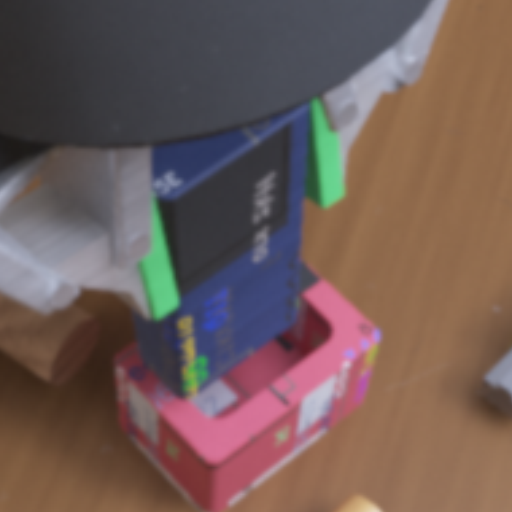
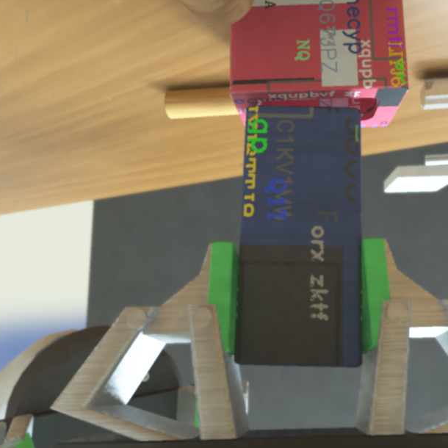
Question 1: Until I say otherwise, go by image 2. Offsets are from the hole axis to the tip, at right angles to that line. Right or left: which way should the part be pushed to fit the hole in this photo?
It should be pushed to the right.
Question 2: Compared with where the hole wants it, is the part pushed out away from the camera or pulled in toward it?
Pulled in
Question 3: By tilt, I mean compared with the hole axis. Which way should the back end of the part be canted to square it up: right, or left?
It should be canted right.
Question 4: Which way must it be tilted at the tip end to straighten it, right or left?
left
